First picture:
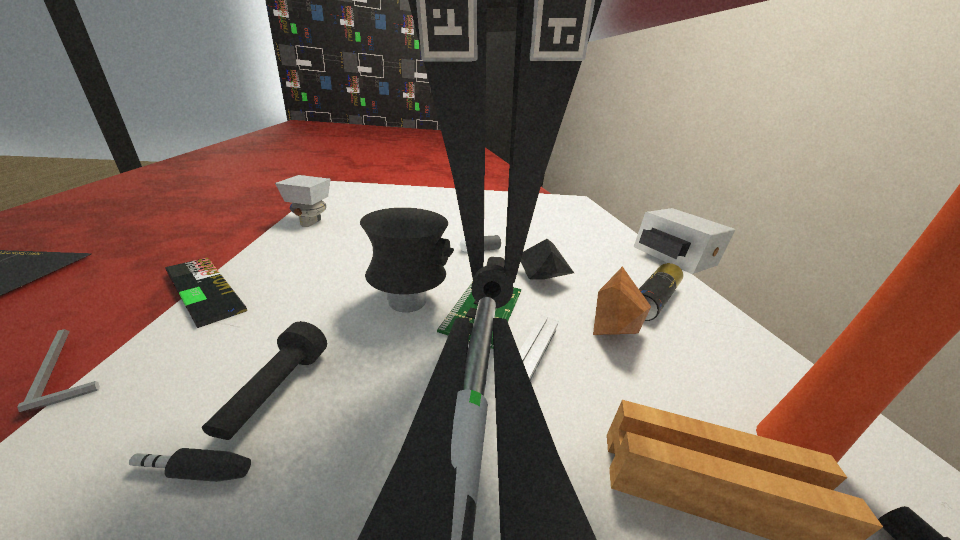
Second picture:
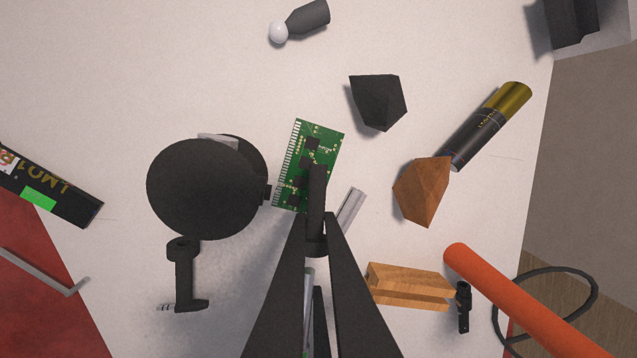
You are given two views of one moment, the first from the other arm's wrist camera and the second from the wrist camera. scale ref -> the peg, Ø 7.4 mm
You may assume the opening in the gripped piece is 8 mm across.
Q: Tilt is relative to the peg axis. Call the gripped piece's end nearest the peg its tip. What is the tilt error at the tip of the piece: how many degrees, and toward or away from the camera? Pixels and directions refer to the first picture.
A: 8° toward the camera
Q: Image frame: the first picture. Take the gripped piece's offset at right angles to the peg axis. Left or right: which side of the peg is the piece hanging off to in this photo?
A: right
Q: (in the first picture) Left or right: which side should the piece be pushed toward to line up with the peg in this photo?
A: left
